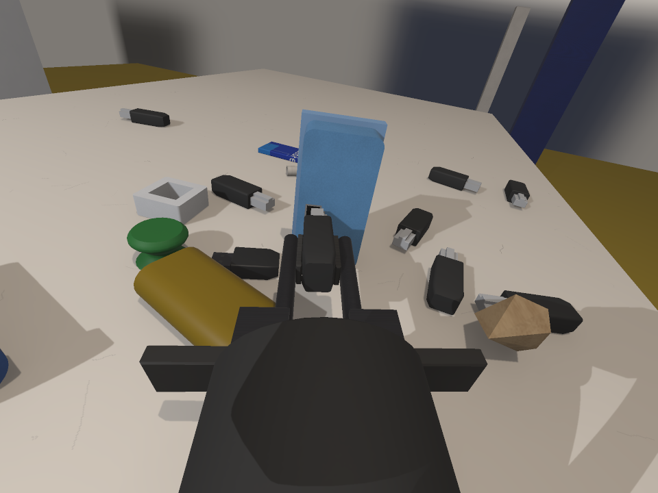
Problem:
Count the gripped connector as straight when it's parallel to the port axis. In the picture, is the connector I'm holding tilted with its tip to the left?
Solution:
Yes
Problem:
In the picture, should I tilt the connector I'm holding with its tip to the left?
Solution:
No
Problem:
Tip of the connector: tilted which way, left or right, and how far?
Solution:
2° to the left
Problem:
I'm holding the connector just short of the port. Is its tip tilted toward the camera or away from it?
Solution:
Away from the camera.
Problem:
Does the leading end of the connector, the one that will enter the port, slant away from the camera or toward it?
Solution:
away
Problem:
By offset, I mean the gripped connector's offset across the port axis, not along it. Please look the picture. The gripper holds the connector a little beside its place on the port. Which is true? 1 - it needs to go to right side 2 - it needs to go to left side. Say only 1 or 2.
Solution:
2
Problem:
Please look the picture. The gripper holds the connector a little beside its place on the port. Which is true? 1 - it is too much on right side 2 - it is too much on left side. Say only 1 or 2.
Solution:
1
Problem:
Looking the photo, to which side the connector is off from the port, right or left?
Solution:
Right
